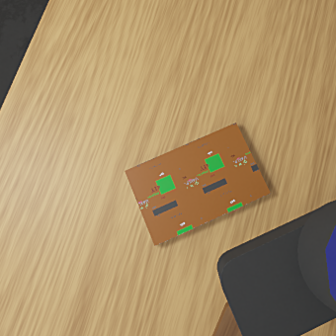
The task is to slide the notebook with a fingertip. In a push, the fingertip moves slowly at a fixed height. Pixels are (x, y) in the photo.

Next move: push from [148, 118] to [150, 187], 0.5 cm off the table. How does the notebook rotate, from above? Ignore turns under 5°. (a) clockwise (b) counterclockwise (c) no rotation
b
